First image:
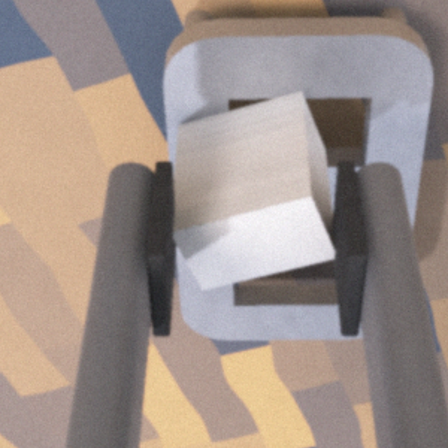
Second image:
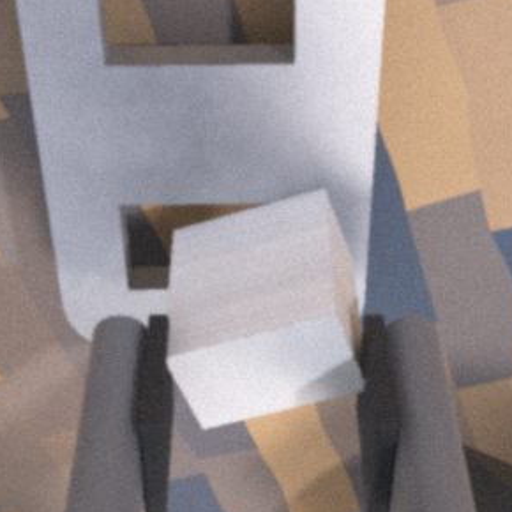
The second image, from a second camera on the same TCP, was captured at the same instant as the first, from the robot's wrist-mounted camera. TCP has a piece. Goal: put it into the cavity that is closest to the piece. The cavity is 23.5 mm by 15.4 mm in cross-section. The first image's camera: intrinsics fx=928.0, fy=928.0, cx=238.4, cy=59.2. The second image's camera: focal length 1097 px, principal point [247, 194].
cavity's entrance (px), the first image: [298, 134]
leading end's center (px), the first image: [252, 137]
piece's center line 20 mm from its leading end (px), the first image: [254, 224]
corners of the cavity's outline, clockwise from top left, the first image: [228, 99], [372, 97], [365, 166], [230, 168]
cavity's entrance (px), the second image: [208, 248]
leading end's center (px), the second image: [264, 245]
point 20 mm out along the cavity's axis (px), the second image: [203, 350]
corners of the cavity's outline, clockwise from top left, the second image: [119, 205], [293, 203], [292, 288], [128, 290]
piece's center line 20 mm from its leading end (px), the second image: [266, 348]
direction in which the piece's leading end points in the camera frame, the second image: [0.00, -0.60, 0.80]
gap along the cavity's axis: 0.2 mm
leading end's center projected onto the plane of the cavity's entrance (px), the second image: [264, 244]
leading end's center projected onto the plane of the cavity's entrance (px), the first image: [252, 136]
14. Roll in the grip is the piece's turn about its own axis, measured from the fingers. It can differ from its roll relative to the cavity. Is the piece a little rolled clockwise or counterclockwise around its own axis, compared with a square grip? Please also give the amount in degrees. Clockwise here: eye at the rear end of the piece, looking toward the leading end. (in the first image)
counterclockwise, 20°
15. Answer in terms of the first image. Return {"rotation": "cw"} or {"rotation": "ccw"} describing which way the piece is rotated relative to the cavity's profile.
{"rotation": "ccw"}
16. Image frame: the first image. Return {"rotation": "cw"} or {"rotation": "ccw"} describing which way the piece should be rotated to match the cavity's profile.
{"rotation": "cw"}
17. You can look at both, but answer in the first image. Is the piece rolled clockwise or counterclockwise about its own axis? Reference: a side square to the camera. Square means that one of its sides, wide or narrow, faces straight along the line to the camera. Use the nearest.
counterclockwise
